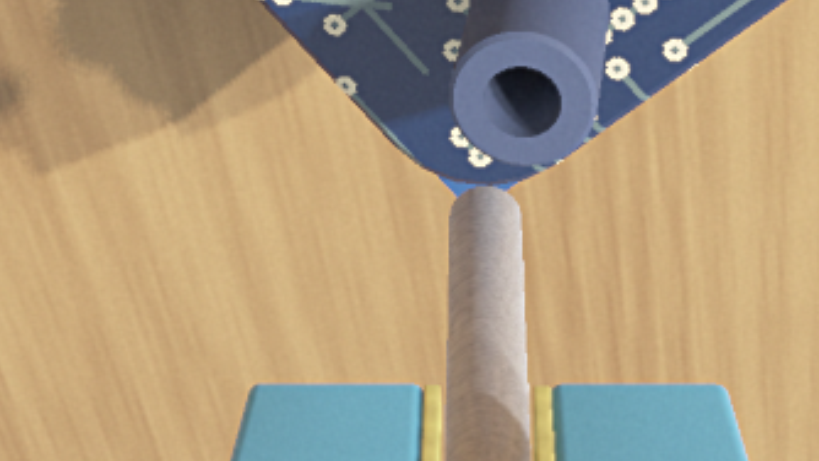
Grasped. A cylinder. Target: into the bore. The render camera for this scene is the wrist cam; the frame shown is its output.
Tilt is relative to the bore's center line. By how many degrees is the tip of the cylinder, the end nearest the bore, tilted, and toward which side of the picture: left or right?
6° to the left

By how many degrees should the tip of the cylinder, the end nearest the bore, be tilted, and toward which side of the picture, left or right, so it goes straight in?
6° to the right

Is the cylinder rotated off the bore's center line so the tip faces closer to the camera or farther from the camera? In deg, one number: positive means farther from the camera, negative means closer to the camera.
1

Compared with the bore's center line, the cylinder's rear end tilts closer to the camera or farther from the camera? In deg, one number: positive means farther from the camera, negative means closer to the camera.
-1

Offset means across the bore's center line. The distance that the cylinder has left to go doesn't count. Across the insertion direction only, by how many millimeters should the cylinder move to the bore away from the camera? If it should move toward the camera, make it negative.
-4.7 mm

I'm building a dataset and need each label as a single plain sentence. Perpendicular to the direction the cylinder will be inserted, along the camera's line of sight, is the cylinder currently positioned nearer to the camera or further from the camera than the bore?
It is positioned further from the camera.
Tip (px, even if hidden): (485, 212)
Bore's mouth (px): (522, 102)
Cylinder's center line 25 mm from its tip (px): (487, 424)
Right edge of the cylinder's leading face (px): (510, 216)
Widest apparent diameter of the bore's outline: 79 px
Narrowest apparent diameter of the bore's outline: 70 px
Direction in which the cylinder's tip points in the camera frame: [0.05, -0.36, 0.93]
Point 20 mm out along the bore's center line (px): (493, 246)
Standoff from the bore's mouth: 7.8 mm
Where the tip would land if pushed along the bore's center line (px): (496, 158)
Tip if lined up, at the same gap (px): (511, 154)
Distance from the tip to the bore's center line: 4.8 mm
